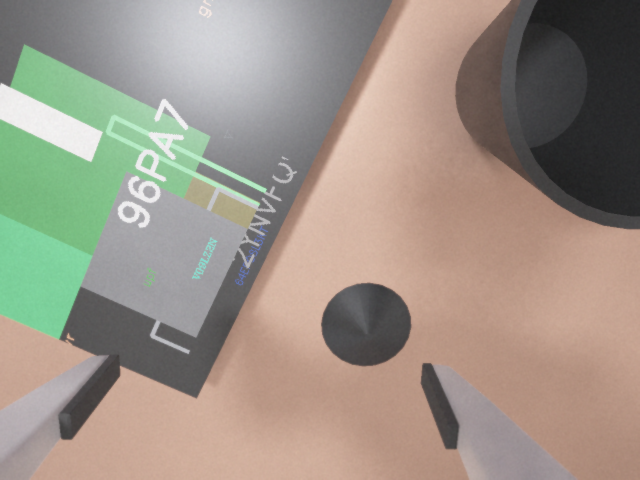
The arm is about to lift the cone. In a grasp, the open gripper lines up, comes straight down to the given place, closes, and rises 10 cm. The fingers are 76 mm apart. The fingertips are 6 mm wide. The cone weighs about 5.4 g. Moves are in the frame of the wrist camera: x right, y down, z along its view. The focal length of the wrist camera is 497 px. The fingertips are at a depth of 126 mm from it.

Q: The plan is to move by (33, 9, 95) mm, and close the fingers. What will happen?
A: It slips out of the fingers as they lift.

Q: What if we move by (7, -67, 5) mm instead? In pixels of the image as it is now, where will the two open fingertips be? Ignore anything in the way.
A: (153, 104) and (442, 113)

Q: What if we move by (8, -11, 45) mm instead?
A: (197, 300) and (418, 306)

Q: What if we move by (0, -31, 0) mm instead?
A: (119, 241) and (419, 250)
